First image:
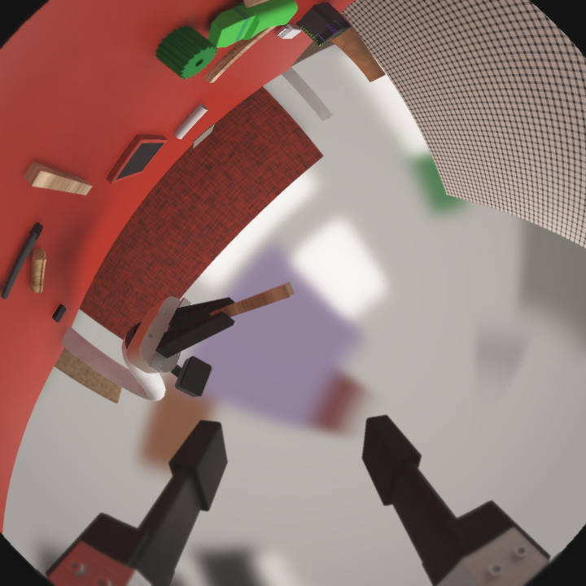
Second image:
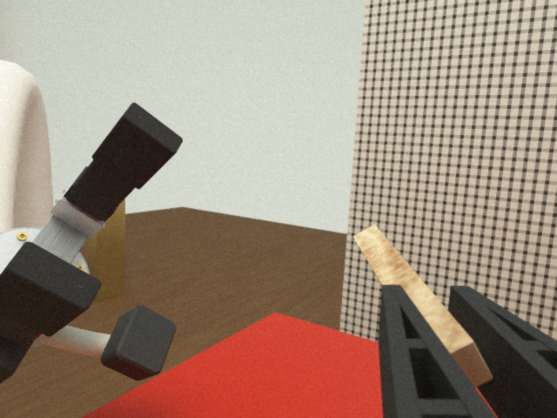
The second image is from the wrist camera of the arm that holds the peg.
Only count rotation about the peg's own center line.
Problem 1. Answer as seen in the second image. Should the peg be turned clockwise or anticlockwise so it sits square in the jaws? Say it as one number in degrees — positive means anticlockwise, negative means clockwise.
-32
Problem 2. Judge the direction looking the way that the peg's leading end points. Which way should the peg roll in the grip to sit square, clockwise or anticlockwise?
Clockwise
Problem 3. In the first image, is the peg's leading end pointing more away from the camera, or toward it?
Toward
